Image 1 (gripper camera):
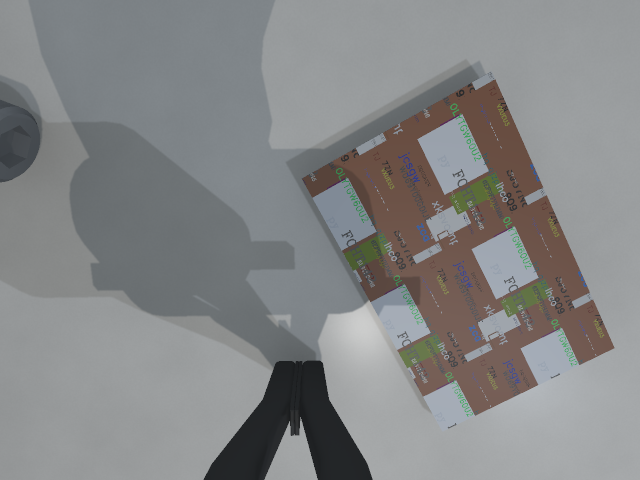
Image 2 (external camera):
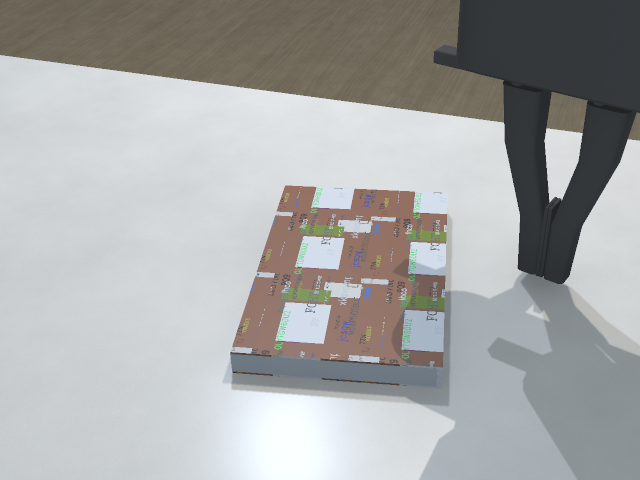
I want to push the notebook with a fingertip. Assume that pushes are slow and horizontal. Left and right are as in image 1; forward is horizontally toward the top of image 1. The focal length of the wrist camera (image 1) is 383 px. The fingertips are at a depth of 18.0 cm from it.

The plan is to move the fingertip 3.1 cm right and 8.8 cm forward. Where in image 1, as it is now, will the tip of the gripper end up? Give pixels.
(368, 183)

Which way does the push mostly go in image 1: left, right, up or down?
up

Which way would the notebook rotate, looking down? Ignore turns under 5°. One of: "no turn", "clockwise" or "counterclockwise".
clockwise
